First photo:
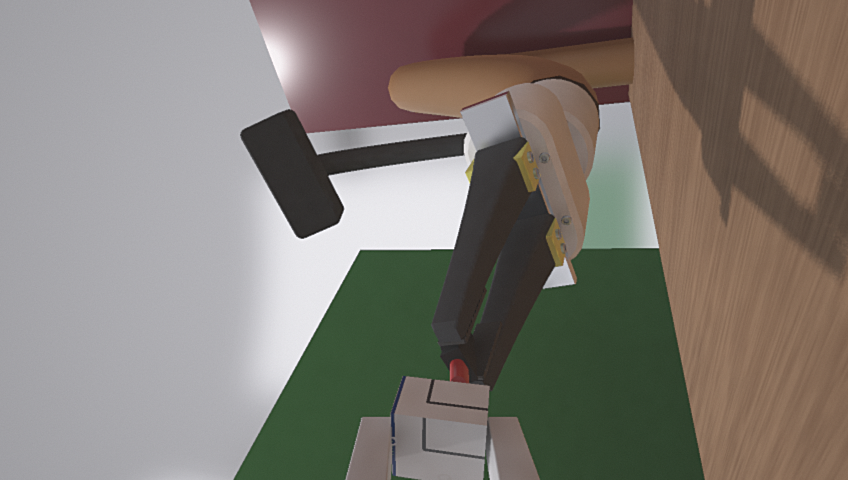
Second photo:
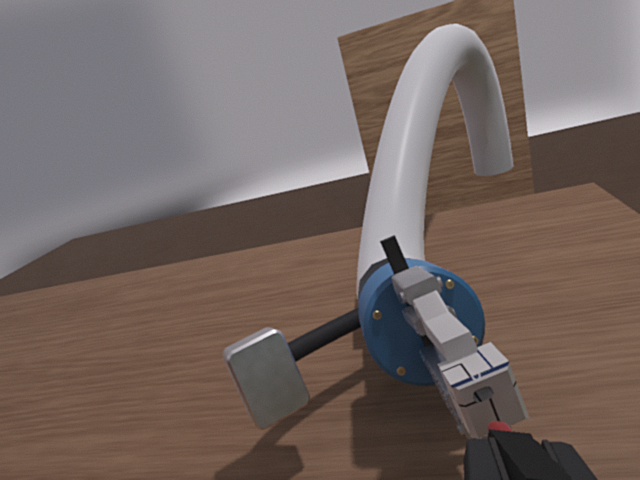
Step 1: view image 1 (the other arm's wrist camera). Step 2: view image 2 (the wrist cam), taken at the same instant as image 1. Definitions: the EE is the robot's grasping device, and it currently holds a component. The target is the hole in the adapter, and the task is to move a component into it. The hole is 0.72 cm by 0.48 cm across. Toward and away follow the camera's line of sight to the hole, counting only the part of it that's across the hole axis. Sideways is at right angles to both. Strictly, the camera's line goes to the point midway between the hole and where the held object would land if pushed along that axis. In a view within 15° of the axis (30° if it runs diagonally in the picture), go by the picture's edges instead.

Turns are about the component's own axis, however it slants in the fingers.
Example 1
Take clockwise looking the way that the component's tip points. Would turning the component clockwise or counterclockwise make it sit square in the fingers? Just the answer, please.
counterclockwise

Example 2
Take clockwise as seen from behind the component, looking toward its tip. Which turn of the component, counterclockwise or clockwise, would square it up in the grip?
counterclockwise
